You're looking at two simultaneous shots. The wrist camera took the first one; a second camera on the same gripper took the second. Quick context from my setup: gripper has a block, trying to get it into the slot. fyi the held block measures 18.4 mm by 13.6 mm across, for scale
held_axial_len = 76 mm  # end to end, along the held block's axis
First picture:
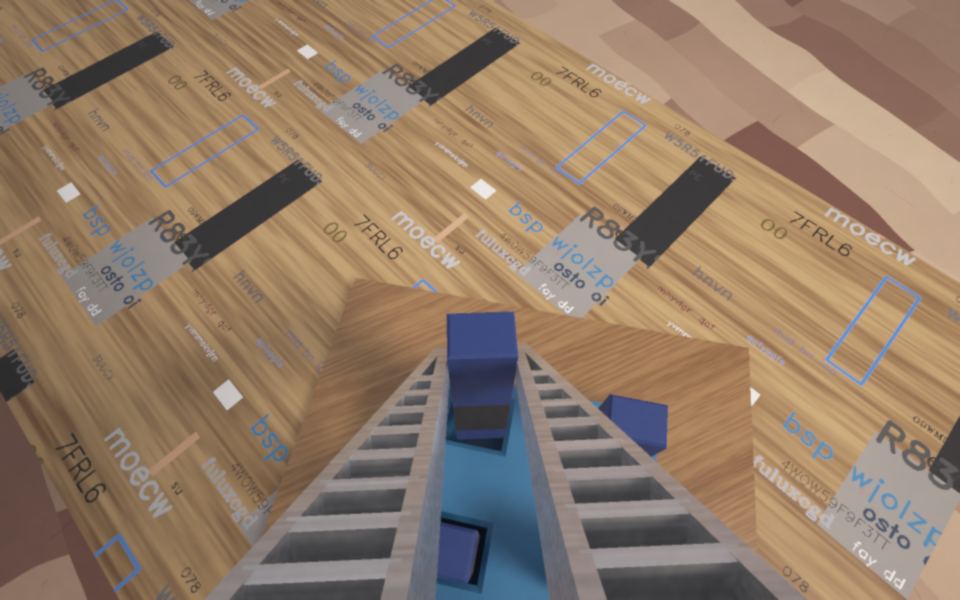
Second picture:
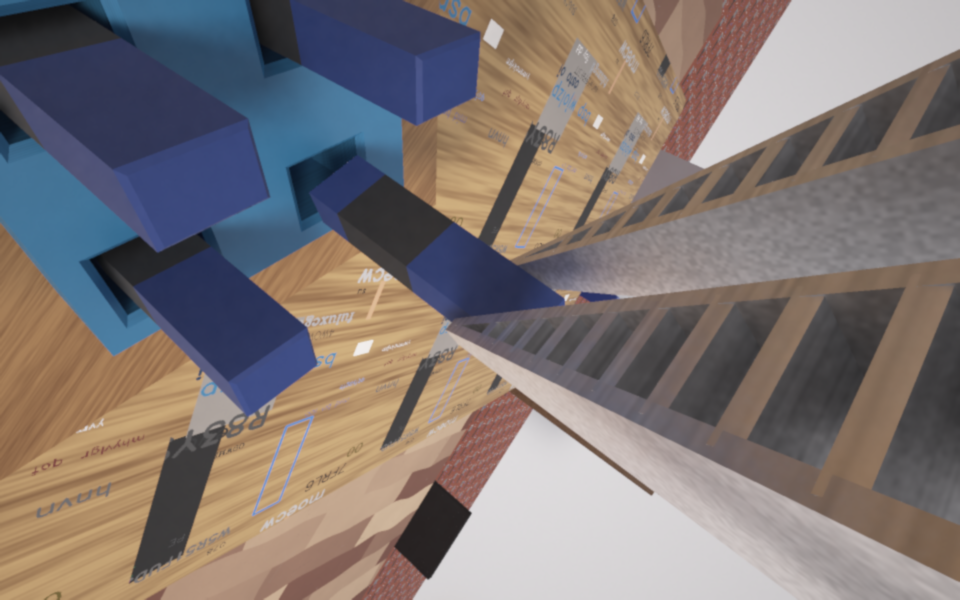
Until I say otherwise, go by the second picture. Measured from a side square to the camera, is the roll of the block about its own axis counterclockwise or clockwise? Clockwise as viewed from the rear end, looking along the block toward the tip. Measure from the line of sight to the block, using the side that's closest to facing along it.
clockwise
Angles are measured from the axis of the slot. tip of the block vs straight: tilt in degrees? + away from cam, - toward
-4°
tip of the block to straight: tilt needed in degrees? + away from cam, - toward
+4°
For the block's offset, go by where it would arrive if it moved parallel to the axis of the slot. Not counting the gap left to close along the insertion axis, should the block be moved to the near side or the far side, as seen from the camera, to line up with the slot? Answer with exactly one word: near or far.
far
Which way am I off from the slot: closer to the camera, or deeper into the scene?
Closer to the camera.
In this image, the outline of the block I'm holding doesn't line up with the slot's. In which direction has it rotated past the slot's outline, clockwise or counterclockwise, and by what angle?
Counterclockwise, 14°.
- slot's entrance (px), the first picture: (476, 420)
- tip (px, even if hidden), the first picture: (480, 421)
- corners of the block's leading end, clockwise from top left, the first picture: (458, 408), (500, 406), (502, 436), (459, 437)
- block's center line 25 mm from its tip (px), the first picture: (480, 400)
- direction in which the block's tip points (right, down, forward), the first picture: [0.00, 0.52, 0.86]
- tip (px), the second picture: (338, 187)
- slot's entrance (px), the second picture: (332, 181)
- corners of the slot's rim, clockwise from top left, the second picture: (293, 170), (359, 139), (364, 191), (305, 224)
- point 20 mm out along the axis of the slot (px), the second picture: (377, 211)
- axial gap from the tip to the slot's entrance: 5 mm
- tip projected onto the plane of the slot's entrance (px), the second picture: (327, 180)
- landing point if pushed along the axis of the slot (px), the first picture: (480, 424)
